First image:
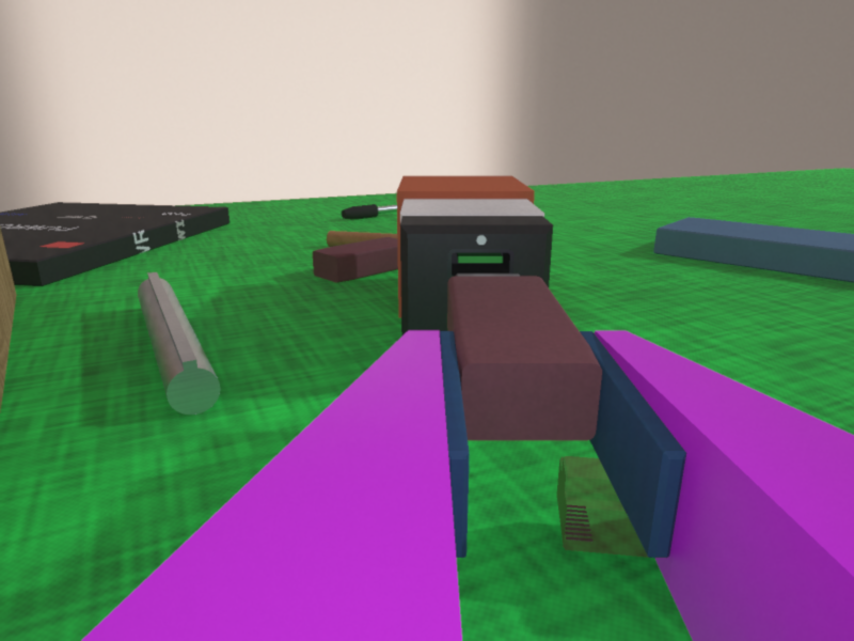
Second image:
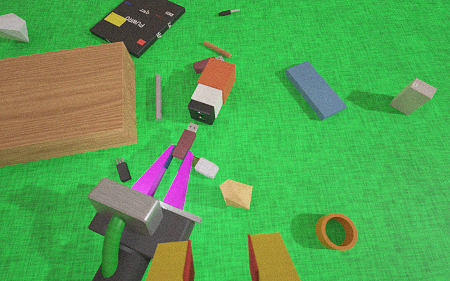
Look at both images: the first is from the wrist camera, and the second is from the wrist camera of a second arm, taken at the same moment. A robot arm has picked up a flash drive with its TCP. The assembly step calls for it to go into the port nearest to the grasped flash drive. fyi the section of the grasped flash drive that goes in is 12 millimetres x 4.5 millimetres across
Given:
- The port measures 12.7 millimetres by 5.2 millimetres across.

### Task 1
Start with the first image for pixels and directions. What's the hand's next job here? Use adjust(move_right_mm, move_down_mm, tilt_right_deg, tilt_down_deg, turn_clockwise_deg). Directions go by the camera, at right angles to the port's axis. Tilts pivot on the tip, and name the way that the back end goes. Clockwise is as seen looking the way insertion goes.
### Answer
adjust(0.1, 0.0, 0, 0, 0)
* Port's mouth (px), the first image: [480, 264]
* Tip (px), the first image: [487, 284]
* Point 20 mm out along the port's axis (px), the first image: [489, 290]
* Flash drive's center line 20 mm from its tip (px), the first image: [499, 319]
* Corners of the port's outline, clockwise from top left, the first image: [451, 252], [510, 252], [509, 276], [451, 276]
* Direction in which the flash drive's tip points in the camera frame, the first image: [0.00, -0.33, 0.95]
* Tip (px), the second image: [194, 124]
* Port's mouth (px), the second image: [199, 114]
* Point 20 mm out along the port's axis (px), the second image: [193, 126]
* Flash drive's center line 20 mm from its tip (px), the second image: [188, 137]
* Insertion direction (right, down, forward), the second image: [0.36, -0.85, 0.37]
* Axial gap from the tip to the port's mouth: 16.5 mm
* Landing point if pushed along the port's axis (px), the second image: [199, 114]
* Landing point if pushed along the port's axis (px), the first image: [480, 264]
